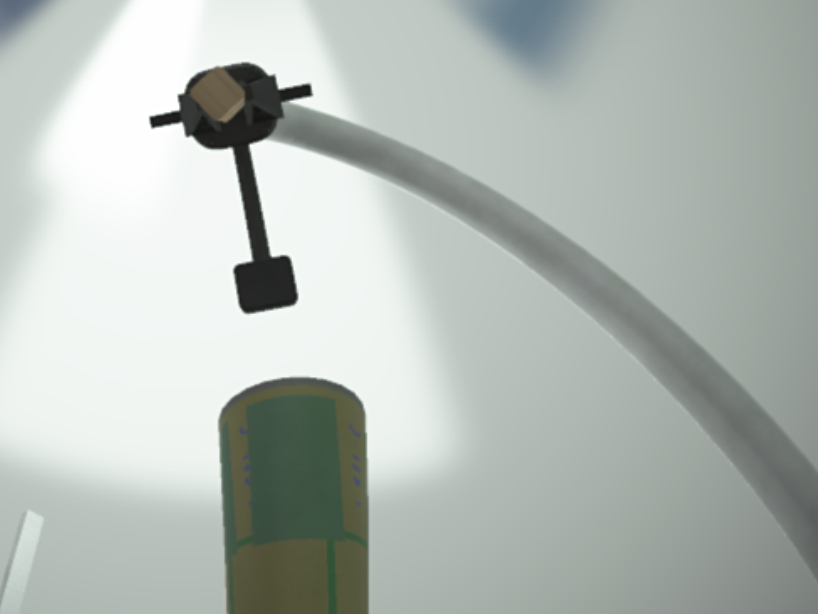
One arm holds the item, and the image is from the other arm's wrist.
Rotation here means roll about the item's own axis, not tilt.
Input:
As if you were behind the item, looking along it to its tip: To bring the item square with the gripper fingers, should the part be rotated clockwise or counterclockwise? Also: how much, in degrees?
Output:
Counterclockwise, 31.8°

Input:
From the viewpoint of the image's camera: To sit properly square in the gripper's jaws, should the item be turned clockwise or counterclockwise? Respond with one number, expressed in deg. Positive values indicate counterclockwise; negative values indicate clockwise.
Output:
-31.8

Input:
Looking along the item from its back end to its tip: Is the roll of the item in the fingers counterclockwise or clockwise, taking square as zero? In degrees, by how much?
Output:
Clockwise, 31.8°
